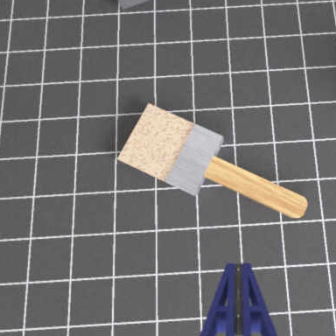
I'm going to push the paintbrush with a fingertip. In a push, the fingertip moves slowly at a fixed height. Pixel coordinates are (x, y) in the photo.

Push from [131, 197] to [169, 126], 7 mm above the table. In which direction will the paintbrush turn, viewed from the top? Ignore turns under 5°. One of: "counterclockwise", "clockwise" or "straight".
clockwise
